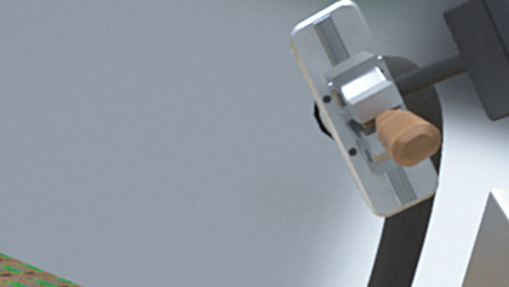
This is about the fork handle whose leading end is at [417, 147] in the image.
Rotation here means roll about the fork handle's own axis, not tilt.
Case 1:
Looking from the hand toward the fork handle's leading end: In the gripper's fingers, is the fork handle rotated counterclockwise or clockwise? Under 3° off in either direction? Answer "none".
clockwise
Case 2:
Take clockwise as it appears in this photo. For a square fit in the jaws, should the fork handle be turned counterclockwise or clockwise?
clockwise
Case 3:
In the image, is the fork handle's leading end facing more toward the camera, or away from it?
toward
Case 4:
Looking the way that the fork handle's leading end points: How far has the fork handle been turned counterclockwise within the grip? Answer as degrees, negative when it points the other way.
-6
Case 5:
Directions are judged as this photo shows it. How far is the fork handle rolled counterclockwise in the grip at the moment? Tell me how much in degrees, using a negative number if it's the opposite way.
6
